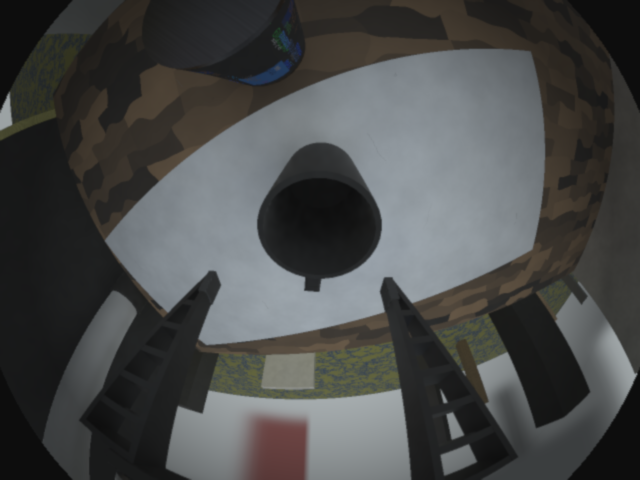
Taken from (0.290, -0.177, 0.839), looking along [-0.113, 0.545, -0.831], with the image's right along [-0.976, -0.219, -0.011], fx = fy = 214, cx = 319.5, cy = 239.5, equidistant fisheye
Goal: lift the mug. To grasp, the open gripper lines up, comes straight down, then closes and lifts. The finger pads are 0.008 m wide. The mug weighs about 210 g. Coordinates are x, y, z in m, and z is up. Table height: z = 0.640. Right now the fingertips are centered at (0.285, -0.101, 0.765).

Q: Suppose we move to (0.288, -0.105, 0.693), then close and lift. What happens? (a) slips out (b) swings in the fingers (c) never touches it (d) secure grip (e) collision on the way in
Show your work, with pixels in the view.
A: Open fingertips: (250, 209) and (358, 211)
Their height above the table: 0.053 m
Way in: a finger hits the mug at (378, 241).
Answer: e
